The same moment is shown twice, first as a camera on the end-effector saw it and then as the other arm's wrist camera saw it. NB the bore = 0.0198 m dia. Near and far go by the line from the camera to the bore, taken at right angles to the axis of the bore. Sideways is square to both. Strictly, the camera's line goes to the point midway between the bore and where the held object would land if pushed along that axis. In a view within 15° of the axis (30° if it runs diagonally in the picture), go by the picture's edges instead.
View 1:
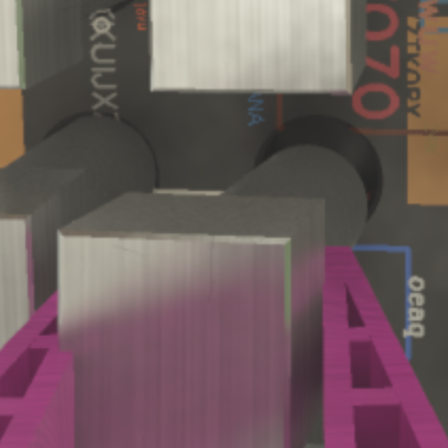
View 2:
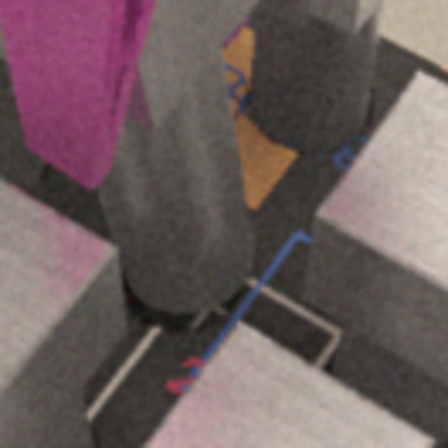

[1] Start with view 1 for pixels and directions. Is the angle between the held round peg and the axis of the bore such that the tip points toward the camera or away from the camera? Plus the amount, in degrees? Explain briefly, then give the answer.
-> Tip at x=307, y=205
50 mm back along its center line: x=225, y=295
If it were straight, that would be at x=243, y=344
The difference has a component of 35.3 px toward the camera
At about 8.39 px/mm, that's 35.3 / 8.39 = 4.2 mm
Its rear end leans asin(4.2 / 50) = 5° that way, so its tip points away from the camera
Answer: Away, 5 deg

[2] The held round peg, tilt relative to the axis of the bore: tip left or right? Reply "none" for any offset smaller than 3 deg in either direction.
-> Right

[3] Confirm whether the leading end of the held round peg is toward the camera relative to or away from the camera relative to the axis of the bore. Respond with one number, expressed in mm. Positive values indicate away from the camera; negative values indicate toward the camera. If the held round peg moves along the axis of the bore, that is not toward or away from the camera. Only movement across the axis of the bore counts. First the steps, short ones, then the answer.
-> View 1: tip at x=307, y=205, bore at x=317, y=178
View 2: tip at x=188, y=254, bore at x=179, y=268
Let g be the gap along the axis, d the offset away from view 1's camera, and s the offset to the right in view 1
s ≈ 0.3 mm
In view 1 it looks 4.4 mm out along the axis: 0.31 g + 0.95 d = 4.4
In view 2 it looks 1.9 mm out along the axis: 0.49 g - 0.76 d + 0.42 s = 1.9
Solving: g = 7.2 mm, d = 2.3 mm
Answer: 2.3

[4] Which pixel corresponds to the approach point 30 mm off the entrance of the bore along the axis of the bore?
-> x=288, y=242

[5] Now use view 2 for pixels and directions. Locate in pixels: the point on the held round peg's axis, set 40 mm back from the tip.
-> x=145, y=79

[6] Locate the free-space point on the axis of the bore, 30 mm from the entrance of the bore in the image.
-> x=175, y=154

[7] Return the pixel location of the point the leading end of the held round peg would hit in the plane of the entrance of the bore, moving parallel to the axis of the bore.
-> x=189, y=278

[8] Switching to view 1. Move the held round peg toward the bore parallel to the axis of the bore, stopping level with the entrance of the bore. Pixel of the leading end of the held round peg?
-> x=313, y=191
